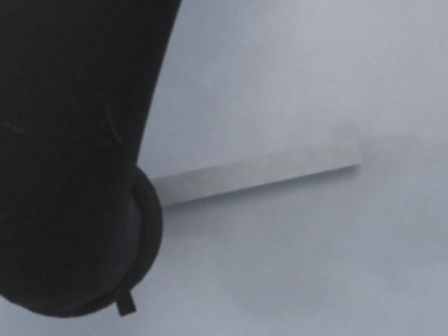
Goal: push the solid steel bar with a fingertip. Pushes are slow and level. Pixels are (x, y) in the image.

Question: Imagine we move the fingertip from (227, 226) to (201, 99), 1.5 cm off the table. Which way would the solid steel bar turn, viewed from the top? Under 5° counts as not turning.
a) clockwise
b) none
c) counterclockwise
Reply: a
